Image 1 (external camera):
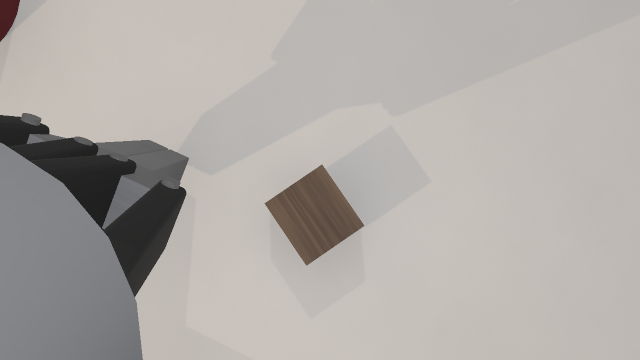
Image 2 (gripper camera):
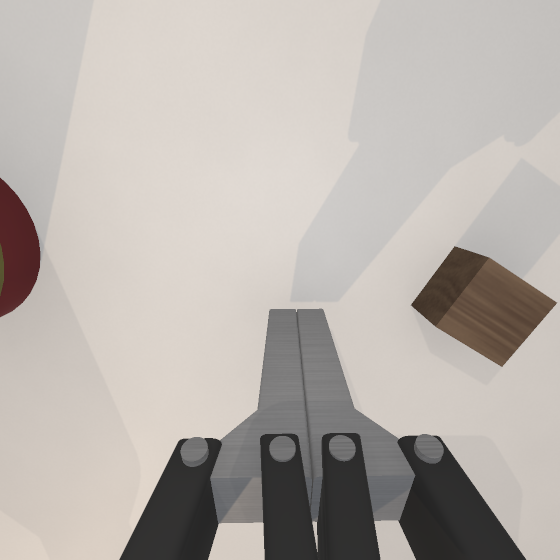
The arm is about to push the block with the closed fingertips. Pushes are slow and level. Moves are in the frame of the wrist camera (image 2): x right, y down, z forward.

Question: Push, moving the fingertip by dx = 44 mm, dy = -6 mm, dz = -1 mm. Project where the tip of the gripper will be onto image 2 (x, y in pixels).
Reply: [440, 310]

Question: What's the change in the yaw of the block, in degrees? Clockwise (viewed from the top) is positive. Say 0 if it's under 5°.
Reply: 0
